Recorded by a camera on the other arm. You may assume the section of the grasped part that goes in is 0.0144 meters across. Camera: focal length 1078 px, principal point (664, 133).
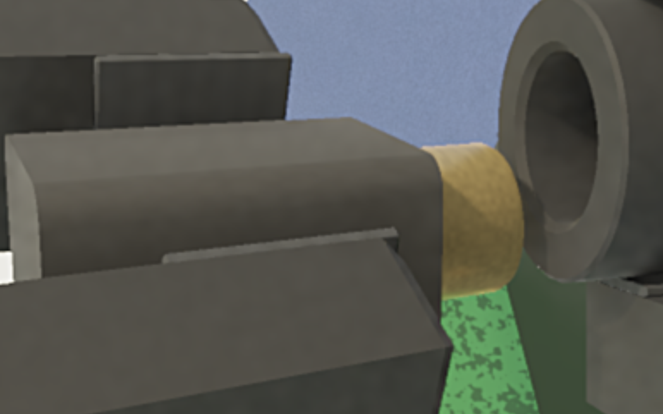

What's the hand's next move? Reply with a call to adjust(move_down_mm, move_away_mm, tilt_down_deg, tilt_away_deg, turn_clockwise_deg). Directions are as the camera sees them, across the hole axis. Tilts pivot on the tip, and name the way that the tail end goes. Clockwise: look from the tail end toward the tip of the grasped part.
adjust(-7.2, -8.0, -2, 4, 0)
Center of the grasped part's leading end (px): (490, 216)
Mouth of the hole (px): (552, 137)
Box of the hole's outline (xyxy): [517, 49, 593, 224]
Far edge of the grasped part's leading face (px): (460, 216)
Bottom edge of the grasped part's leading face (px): (495, 286)
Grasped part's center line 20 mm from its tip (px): (280, 241)
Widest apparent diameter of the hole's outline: 174 px
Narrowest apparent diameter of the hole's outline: 76 px
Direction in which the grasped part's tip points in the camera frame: [0.81, -0.06, 0.58]
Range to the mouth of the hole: 10.0 cm
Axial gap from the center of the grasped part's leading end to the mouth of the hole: 3.2 mm
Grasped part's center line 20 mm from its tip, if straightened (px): (276, 230)
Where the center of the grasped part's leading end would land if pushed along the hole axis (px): (521, 214)
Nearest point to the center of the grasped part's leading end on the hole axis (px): (520, 138)
